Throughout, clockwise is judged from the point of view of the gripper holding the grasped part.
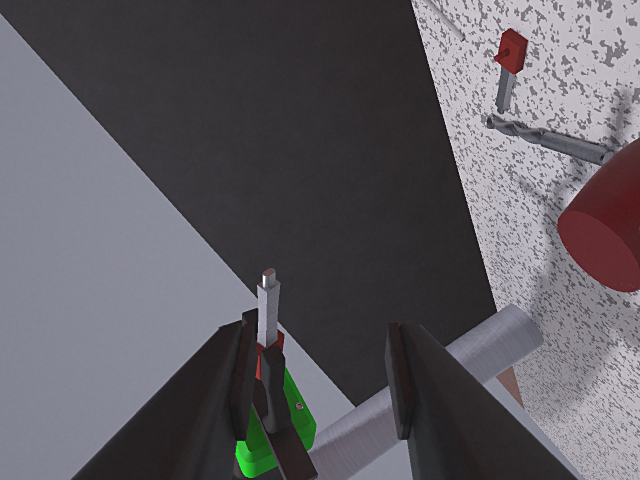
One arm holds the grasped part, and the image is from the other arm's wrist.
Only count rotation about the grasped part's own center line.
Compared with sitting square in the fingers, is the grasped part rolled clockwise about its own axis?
yes
